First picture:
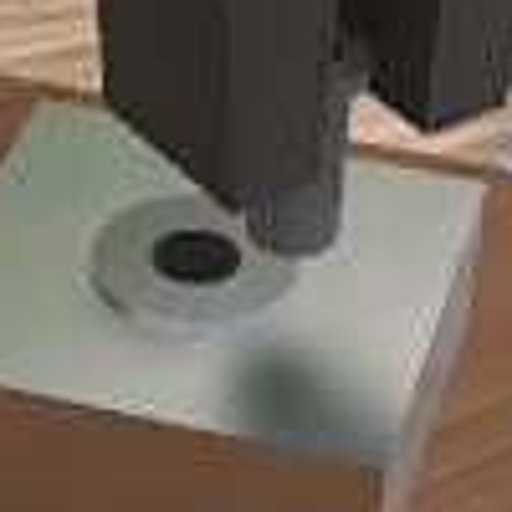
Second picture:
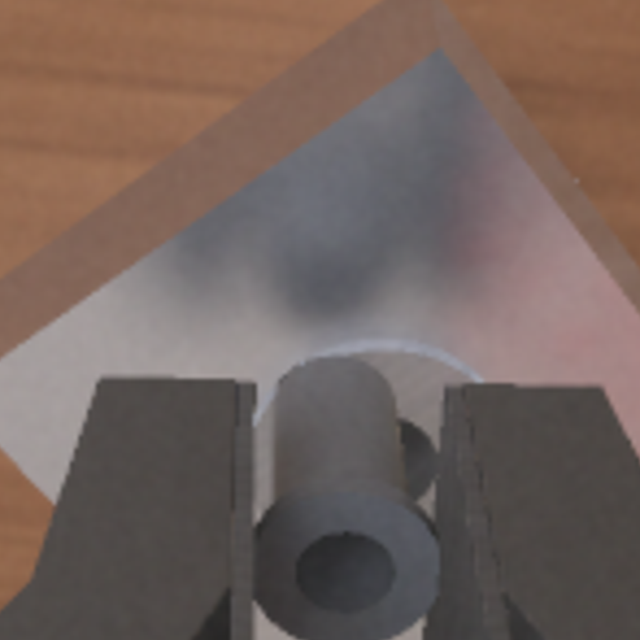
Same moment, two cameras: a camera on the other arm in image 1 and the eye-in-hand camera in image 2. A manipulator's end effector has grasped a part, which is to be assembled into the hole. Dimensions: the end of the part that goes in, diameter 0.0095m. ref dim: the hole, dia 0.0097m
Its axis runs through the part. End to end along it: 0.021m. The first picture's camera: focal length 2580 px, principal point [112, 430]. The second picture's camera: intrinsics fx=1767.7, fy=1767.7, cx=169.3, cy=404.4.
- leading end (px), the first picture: [292, 229]
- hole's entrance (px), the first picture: [195, 256]
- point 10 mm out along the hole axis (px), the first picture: [198, 179]
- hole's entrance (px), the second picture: [379, 465]
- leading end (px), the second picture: [334, 409]
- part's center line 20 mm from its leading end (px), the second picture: [344, 562]
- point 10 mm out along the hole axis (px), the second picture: [386, 533]
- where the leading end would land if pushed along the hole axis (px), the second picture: [330, 357]
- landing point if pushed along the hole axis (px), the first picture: [287, 292]
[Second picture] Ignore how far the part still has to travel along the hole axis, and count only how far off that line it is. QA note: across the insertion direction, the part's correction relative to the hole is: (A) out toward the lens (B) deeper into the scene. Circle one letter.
B
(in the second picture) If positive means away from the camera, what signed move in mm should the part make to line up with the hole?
+10.6 mm
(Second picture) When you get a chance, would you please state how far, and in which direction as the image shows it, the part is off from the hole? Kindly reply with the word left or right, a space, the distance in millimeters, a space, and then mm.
left 3.2 mm
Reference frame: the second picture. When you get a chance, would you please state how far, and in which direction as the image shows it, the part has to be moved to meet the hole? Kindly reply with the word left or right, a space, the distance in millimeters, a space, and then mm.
right 3.2 mm
